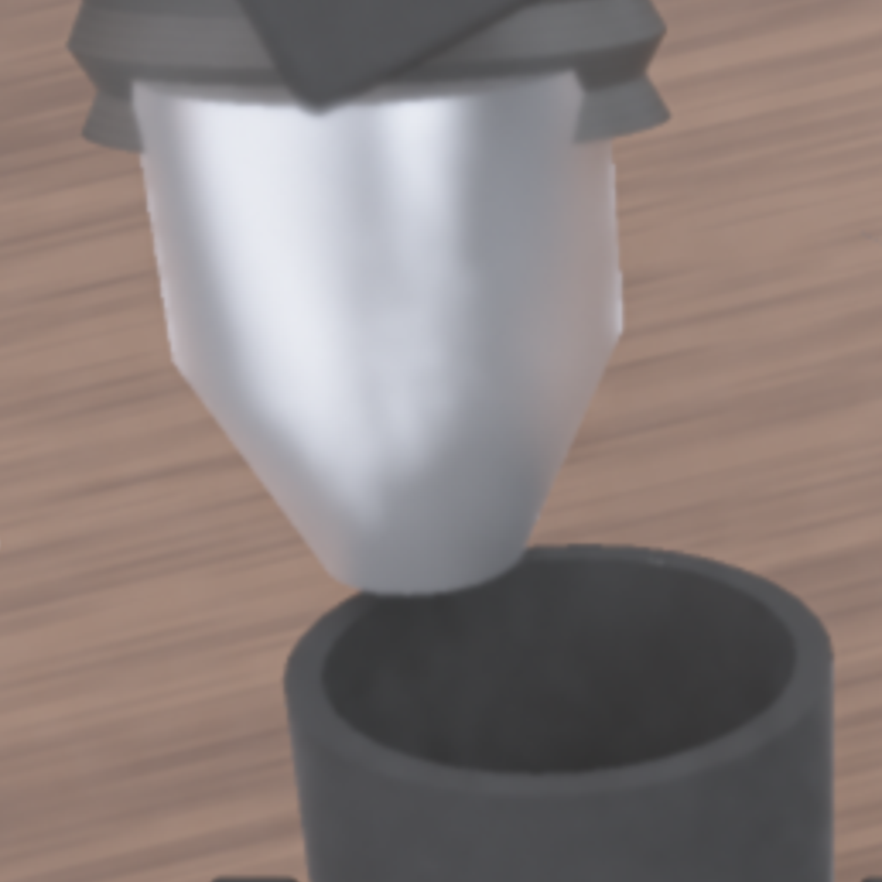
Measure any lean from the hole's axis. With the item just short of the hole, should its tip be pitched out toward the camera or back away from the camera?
Back away from the camera
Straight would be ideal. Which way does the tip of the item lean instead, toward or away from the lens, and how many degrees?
Toward the lens, 2°
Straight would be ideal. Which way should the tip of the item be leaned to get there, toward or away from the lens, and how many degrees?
Away from the lens, 2°
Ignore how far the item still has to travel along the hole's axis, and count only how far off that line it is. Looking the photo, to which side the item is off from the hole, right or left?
Left
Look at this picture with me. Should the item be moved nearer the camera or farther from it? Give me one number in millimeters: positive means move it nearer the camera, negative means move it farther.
+7.5 mm
